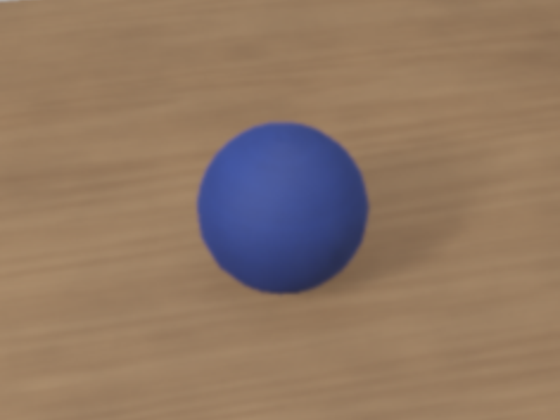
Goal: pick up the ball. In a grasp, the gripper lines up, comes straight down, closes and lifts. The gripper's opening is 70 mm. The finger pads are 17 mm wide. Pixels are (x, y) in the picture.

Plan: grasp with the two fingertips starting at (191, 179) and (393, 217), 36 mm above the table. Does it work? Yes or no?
Yes
